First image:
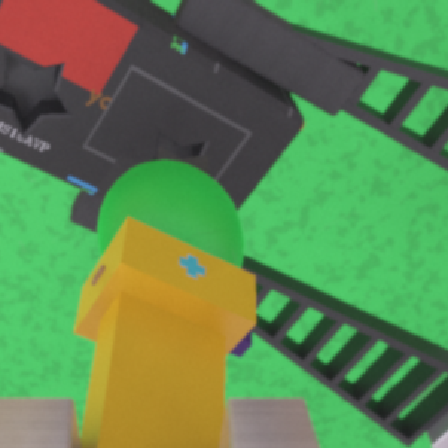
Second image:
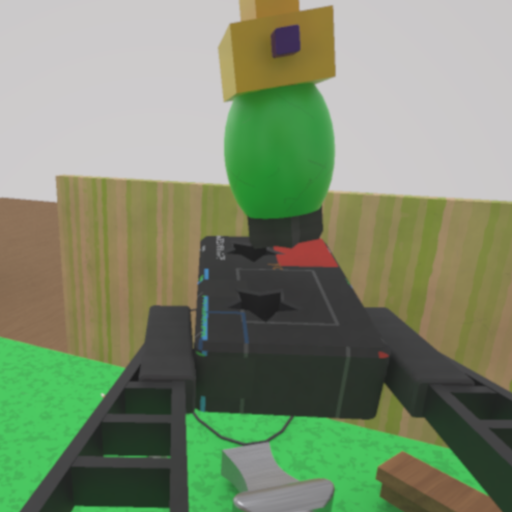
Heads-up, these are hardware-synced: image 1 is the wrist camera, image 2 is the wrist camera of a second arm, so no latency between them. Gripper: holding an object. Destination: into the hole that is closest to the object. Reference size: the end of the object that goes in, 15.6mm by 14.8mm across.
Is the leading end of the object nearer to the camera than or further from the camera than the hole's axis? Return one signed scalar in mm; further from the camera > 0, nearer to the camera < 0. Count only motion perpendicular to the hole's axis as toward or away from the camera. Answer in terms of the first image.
-6.0

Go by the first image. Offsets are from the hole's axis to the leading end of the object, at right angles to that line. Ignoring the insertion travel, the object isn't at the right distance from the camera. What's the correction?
Move it farther from the camera.

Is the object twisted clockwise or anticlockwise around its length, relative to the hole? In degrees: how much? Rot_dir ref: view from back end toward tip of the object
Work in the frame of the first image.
5 degrees anticlockwise

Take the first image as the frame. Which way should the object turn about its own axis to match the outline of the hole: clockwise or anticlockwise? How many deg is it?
5 degrees clockwise

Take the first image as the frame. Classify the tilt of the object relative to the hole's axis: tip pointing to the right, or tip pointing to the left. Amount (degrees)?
12 degrees right

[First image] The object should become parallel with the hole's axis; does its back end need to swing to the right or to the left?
Right

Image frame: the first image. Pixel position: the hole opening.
[174, 168]

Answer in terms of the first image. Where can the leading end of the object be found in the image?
[177, 176]

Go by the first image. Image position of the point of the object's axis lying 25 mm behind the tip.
[169, 259]

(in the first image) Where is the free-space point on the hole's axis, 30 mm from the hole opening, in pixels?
[197, 252]

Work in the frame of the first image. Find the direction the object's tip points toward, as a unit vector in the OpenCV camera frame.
[0.08, -0.74, 0.67]

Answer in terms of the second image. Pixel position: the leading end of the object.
[284, 242]

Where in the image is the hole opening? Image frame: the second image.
[261, 302]

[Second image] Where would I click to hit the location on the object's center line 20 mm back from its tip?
[277, 146]

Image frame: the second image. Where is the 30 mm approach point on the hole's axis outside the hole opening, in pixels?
[274, 164]

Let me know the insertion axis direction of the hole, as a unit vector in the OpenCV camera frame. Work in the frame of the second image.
[0.01, 0.89, 0.46]

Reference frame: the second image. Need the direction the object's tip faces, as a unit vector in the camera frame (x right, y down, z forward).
[0.15, 0.94, 0.32]

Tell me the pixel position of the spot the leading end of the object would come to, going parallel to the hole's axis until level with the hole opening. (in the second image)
[278, 294]

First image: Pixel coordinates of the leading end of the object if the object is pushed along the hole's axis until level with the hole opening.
[168, 144]

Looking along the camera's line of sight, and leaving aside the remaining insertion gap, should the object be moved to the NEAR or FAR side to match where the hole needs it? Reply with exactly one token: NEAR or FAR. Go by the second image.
NEAR

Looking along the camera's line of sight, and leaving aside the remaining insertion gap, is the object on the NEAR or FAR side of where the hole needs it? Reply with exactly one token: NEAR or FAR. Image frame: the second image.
FAR

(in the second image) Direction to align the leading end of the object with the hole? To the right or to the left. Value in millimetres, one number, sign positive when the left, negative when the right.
3.6

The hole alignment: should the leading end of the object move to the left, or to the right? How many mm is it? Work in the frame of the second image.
3.6 mm left
